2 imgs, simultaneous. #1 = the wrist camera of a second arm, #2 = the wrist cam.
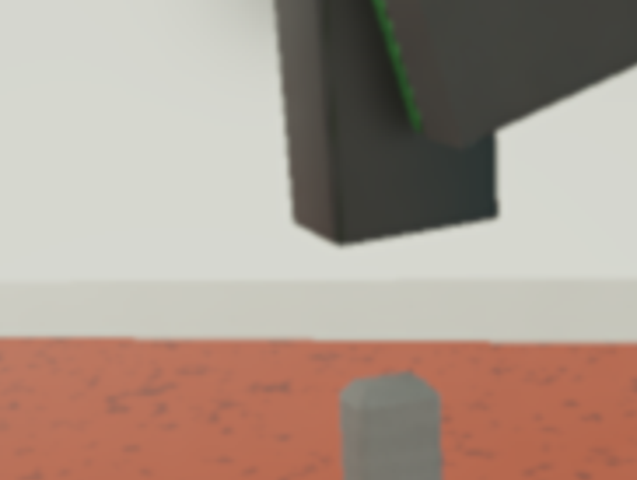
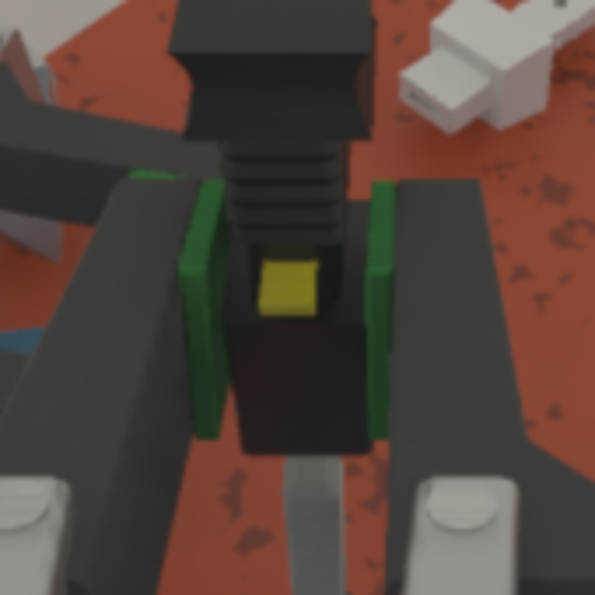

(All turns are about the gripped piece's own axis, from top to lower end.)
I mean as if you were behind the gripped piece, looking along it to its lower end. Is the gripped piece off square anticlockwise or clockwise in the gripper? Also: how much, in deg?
0.0°
